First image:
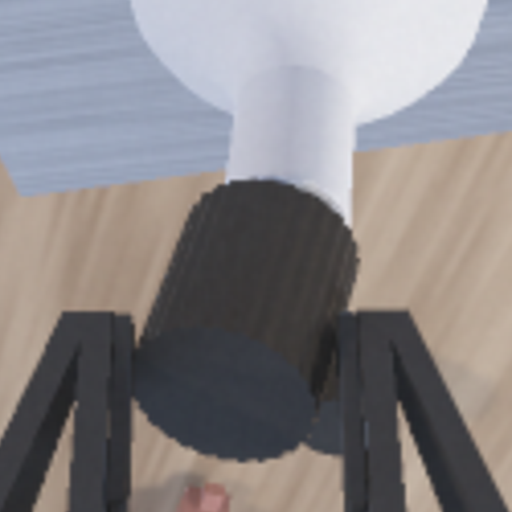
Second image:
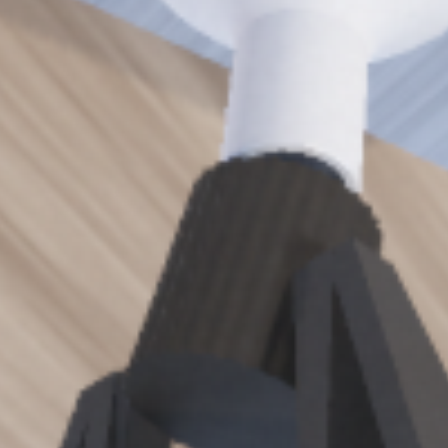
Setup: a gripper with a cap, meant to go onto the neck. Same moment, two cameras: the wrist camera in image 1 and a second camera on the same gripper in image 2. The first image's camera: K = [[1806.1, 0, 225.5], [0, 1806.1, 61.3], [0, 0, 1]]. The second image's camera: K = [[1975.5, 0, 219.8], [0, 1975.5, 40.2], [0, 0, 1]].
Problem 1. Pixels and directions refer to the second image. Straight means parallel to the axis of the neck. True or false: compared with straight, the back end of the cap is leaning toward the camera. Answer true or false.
false

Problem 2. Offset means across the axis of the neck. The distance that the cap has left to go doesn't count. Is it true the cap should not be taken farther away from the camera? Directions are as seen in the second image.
Yes

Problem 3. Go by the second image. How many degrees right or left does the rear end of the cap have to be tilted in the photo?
10° right.
